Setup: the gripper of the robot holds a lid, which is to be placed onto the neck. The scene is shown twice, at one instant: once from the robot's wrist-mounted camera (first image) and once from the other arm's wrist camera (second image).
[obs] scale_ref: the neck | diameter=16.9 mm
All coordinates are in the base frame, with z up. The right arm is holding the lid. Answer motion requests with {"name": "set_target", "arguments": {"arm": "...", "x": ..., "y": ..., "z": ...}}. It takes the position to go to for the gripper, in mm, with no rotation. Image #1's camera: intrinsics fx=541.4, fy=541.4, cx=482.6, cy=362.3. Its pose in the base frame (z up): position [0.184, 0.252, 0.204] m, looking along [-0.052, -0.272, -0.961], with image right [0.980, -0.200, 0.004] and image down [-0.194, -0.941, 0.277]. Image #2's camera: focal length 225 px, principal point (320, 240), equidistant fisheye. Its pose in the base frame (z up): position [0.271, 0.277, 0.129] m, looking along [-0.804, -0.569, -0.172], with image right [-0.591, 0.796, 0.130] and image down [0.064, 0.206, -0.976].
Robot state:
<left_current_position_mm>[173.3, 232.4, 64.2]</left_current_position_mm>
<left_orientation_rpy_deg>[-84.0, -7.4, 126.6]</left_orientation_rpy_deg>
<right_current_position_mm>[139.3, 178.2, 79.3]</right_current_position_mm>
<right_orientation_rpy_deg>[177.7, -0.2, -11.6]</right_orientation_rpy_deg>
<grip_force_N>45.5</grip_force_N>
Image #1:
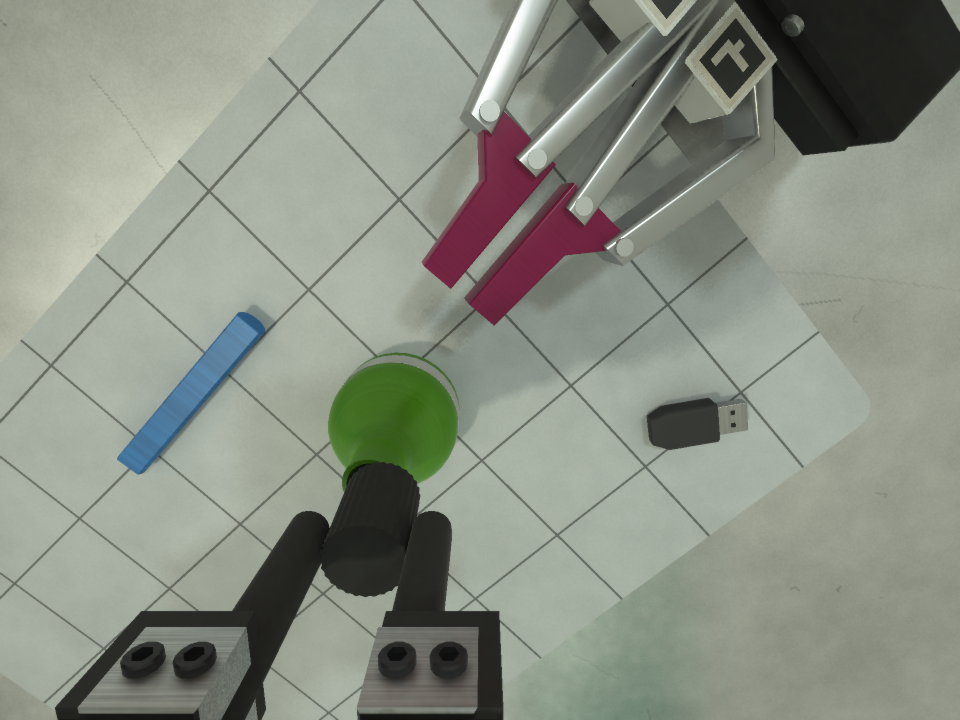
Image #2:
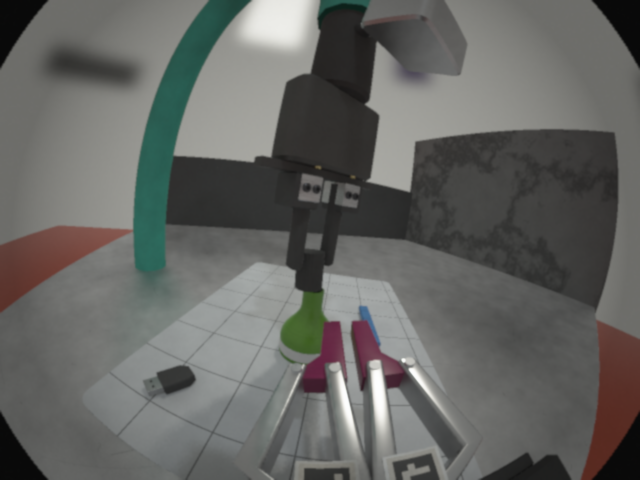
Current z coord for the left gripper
64.2
